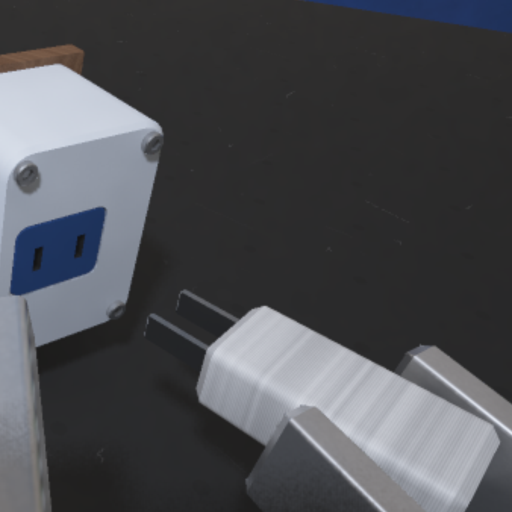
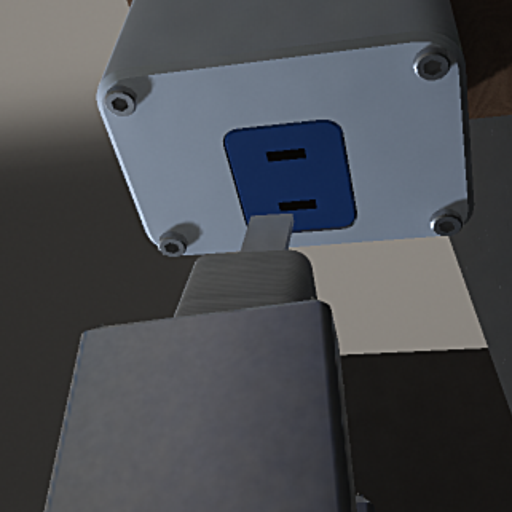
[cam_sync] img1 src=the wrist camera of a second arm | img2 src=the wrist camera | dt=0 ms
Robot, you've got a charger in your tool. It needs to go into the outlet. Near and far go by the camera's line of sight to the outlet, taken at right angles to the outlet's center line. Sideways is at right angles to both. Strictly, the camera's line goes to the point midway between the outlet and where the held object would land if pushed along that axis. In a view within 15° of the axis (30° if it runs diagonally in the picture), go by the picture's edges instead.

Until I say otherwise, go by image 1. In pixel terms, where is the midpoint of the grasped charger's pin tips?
(163, 312)

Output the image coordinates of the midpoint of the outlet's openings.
(59, 252)

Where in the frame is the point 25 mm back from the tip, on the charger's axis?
(269, 374)

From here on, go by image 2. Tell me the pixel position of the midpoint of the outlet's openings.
(291, 180)

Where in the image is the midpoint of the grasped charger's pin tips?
(279, 254)

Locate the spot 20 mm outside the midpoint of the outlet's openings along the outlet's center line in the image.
(287, 262)

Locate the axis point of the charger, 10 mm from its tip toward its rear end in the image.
(270, 293)

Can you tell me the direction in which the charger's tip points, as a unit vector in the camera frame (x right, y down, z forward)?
[0.18, -0.36, 0.92]

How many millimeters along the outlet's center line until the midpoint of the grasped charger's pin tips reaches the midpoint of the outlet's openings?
27 mm

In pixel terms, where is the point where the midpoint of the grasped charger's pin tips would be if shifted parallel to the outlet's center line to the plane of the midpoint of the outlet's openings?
(286, 139)

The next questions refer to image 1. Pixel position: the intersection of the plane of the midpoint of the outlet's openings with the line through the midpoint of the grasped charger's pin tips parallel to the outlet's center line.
(90, 245)

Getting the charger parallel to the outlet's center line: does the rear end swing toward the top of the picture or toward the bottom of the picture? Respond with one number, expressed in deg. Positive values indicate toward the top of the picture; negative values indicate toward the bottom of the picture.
-12

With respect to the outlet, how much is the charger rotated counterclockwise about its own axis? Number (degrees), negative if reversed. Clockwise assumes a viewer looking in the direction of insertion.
0

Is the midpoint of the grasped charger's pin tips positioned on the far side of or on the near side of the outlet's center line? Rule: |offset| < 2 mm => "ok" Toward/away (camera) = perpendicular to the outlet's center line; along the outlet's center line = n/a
Far side

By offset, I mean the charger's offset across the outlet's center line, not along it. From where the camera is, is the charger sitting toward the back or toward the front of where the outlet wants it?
back

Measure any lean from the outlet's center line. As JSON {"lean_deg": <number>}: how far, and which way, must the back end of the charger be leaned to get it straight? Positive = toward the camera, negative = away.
{"lean_deg": 8}
